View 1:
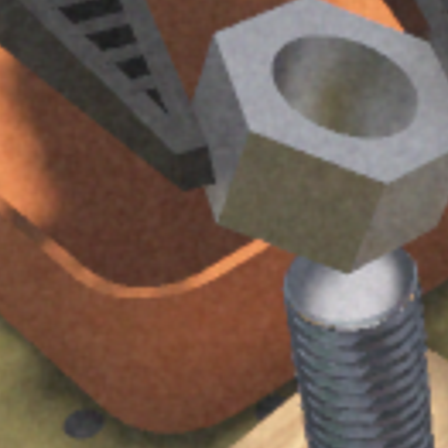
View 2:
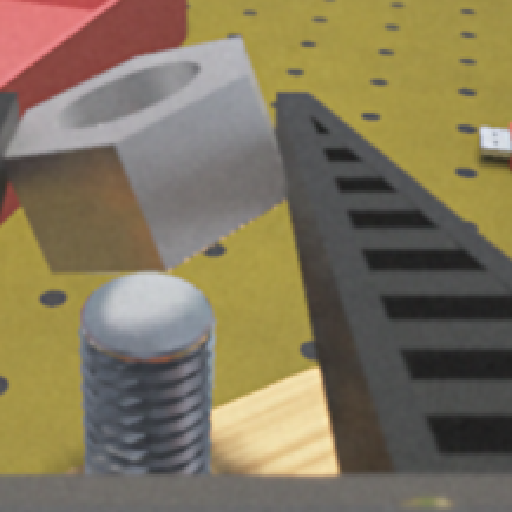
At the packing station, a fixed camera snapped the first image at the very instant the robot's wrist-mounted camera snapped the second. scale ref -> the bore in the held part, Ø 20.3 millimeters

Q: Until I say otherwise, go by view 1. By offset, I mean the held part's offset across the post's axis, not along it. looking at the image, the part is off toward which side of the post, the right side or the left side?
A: the left side
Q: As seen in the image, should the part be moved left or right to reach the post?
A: Right
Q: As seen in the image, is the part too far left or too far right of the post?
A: Too far left
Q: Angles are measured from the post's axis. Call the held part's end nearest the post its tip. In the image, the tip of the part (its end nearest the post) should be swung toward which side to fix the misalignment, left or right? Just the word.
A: right
